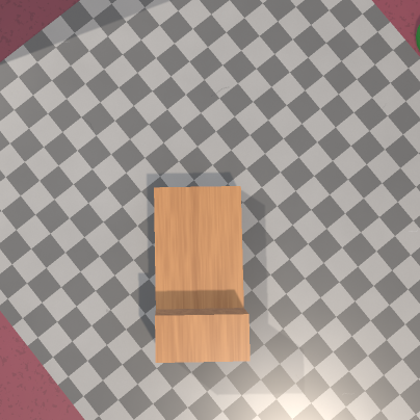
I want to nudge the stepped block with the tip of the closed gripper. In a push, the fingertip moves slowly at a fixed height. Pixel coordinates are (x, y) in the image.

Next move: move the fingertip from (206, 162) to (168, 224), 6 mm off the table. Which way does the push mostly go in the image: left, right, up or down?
down

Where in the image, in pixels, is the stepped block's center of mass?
(199, 282)

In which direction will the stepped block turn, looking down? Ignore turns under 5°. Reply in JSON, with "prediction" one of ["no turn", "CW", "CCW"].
{"prediction": "CCW"}
